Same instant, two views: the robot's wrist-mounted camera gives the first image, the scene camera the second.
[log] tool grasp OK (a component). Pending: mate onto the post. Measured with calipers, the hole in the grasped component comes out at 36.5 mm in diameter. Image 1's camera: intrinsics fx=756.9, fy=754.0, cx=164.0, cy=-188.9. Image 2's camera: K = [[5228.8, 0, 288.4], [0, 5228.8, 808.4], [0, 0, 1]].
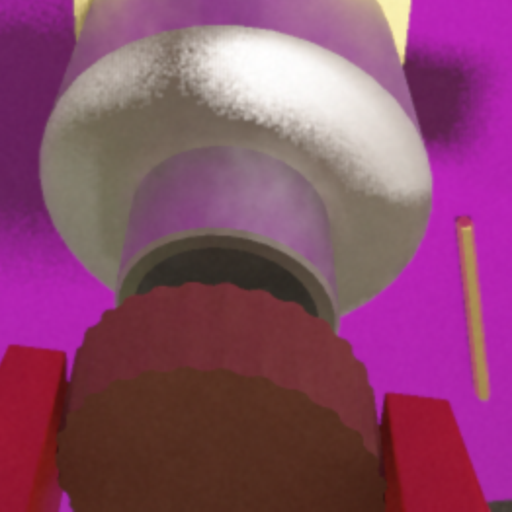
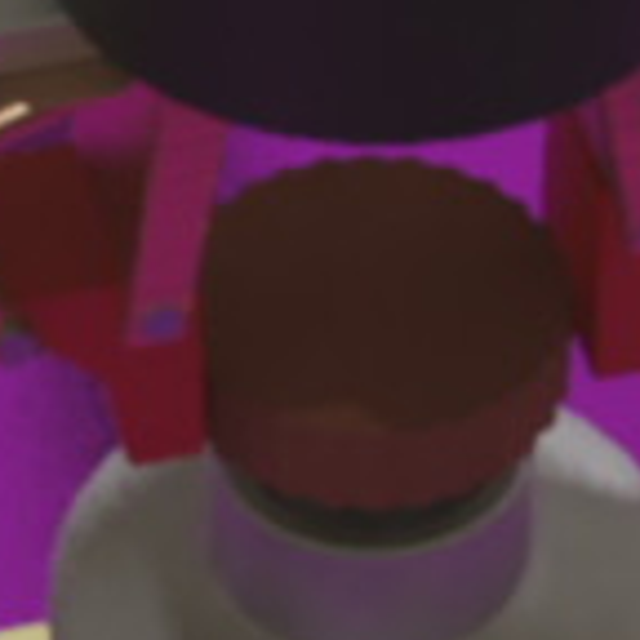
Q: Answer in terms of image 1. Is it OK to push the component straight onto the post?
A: Yes. It's lined up and straight, so guide it straight on.
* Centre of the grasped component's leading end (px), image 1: (220, 393)
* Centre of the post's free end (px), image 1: (224, 317)
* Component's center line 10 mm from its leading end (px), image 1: (216, 475)
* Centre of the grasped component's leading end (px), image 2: (371, 365)
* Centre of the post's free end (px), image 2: (371, 435)
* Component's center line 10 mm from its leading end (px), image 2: (372, 298)
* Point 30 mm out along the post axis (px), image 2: (373, 233)
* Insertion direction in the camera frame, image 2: [0.00, 0.64, 0.76]
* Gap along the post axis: 11.1 mm
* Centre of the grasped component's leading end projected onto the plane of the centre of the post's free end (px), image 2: (370, 438)
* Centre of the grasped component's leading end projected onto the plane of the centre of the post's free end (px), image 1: (223, 319)
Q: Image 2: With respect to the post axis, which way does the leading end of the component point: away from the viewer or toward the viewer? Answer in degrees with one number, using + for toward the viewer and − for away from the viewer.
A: 0.0
